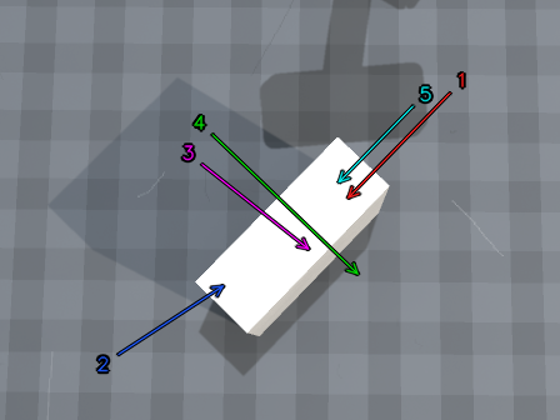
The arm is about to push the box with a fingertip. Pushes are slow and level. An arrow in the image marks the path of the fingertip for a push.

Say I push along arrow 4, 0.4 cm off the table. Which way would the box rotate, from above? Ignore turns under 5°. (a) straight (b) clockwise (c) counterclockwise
b
